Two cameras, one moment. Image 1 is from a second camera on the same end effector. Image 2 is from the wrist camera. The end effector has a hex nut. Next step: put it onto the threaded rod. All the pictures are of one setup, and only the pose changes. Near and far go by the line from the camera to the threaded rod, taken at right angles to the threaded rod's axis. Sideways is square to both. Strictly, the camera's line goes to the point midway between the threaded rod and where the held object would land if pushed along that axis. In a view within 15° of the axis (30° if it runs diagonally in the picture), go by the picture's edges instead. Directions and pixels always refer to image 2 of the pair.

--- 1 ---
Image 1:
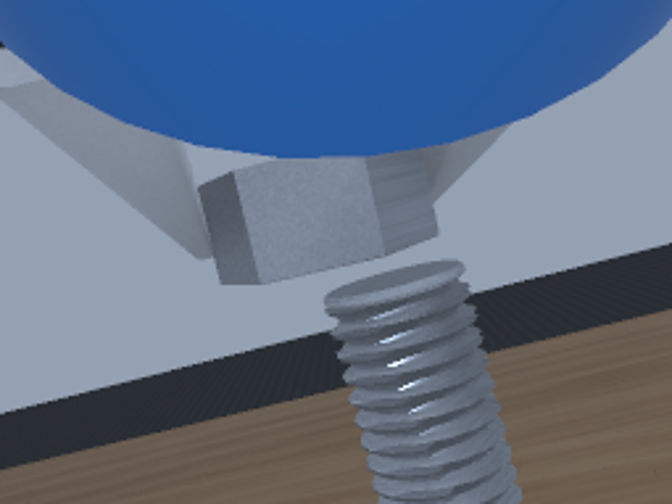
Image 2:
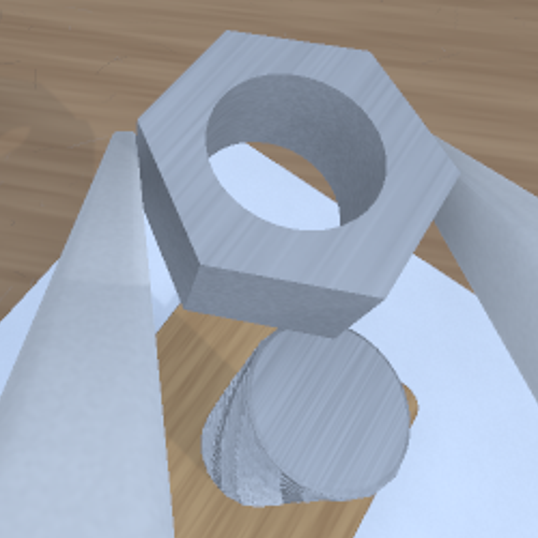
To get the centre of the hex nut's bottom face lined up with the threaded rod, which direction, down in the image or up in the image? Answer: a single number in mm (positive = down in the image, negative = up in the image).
28.7
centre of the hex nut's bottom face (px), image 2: x=264, y=206
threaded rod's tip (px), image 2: x=328, y=401
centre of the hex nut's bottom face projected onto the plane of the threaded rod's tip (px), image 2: x=260, y=214
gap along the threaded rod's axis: 3.1 mm

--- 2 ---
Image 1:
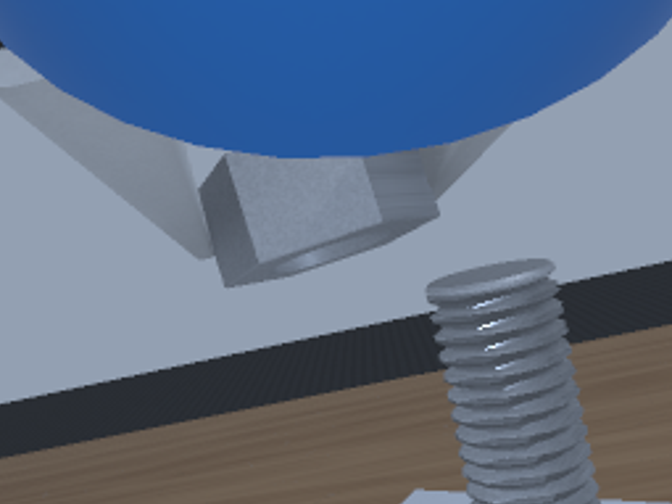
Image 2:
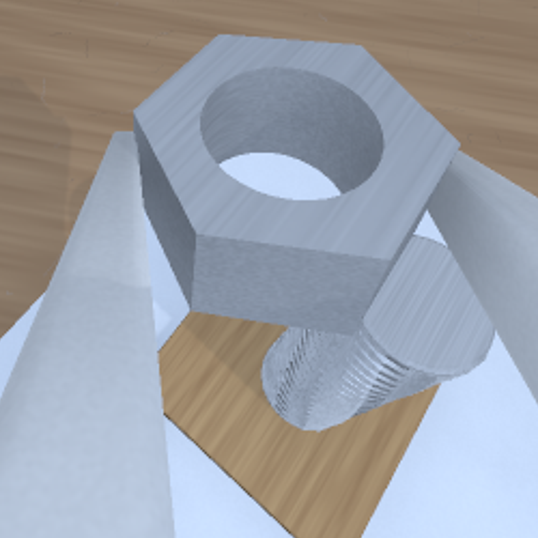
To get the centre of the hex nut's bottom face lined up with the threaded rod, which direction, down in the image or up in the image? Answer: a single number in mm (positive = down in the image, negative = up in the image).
11.2
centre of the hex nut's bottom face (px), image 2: x=271, y=211
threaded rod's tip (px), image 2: x=424, y=298
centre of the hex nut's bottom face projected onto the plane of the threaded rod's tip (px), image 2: x=259, y=233
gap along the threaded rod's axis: 9.6 mm

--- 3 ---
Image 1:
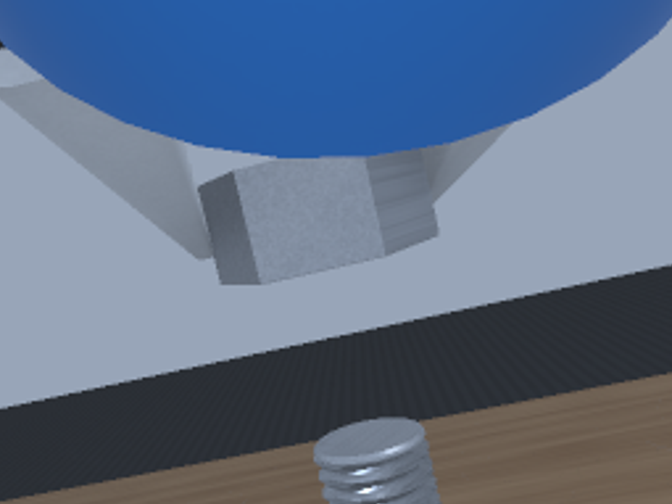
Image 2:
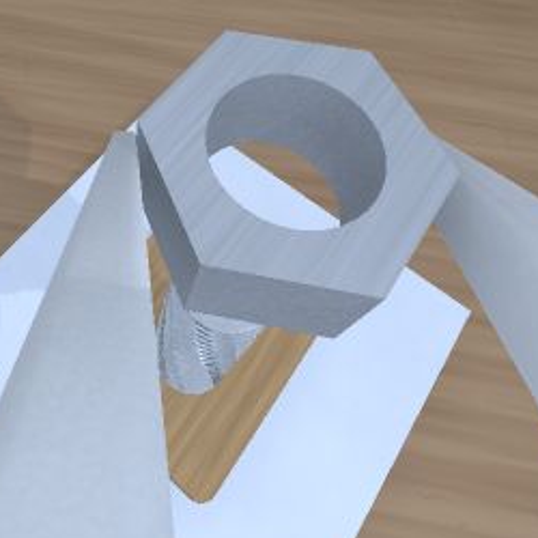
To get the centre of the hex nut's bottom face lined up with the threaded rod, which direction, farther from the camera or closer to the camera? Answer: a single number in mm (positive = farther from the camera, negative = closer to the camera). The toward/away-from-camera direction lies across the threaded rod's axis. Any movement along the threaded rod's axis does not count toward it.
0.0
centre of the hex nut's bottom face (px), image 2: x=264, y=206
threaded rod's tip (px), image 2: x=228, y=277
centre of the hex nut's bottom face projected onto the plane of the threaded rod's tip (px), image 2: x=228, y=277
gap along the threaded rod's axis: 36.8 mm
